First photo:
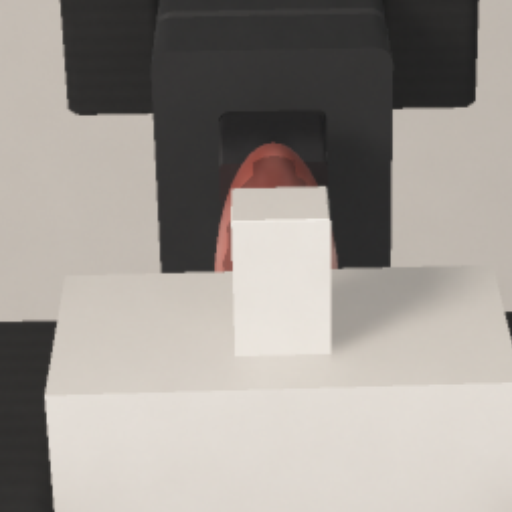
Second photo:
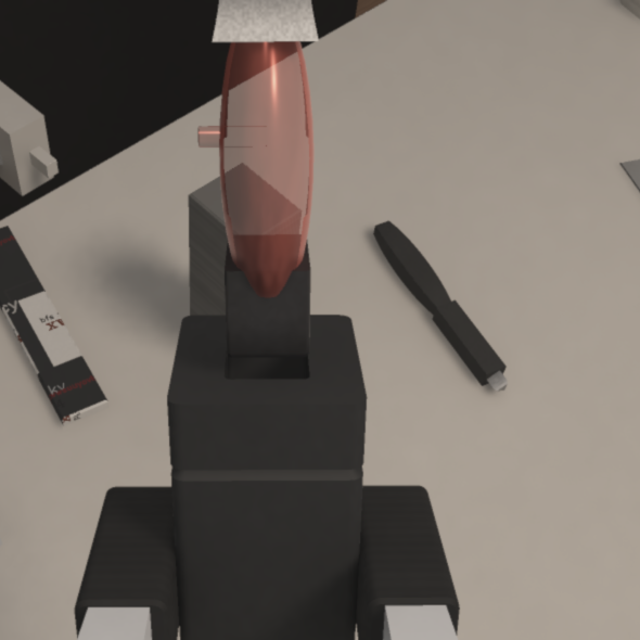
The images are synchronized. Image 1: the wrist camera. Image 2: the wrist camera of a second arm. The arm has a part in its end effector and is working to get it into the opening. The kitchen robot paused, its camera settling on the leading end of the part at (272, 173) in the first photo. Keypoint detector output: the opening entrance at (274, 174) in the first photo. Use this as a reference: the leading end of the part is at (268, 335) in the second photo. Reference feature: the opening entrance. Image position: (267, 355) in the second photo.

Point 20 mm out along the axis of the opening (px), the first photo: (276, 278)
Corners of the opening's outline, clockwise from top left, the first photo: (219, 111), (326, 109), (327, 234), (223, 236)
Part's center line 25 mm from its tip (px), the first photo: (277, 311)
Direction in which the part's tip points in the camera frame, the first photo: [-0.04, -0.43, 0.90]
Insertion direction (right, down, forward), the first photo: [-0.04, -0.43, 0.90]
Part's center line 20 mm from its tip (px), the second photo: (266, 171)
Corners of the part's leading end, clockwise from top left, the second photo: (232, 316), (304, 316), (307, 357), (228, 357)
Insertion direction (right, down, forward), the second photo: [-0.01, 0.89, 0.45]
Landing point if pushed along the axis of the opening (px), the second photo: (268, 361)
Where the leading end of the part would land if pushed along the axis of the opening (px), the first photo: (272, 157)

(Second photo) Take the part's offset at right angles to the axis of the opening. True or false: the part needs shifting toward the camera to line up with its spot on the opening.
False

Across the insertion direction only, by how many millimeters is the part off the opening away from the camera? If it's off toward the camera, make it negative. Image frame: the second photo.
-1.8 mm

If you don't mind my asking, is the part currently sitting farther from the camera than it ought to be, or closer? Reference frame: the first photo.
closer

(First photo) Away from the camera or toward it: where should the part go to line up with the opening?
Away from it
